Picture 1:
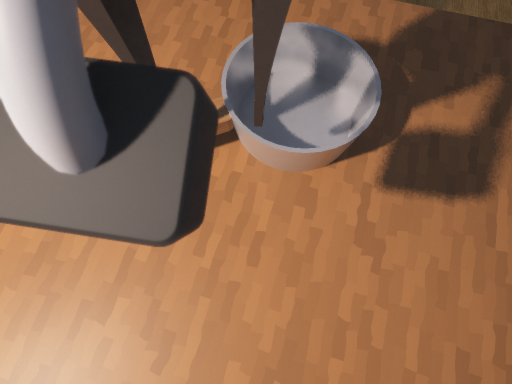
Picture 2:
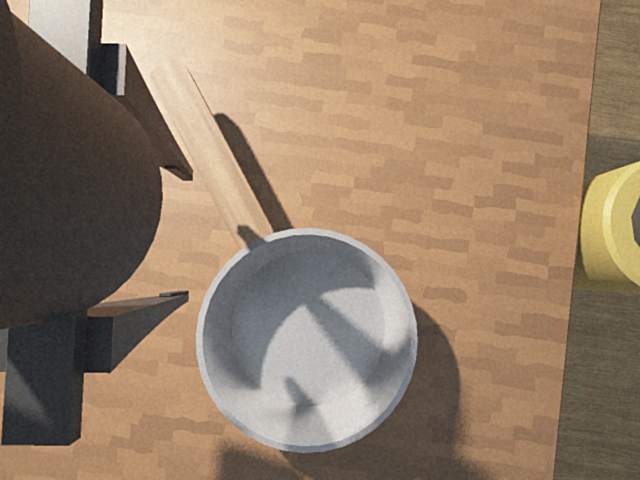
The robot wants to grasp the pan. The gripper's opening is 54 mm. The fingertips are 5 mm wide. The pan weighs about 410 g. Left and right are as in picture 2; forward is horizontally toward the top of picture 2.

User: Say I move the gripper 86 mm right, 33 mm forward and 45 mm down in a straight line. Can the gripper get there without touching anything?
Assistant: No.
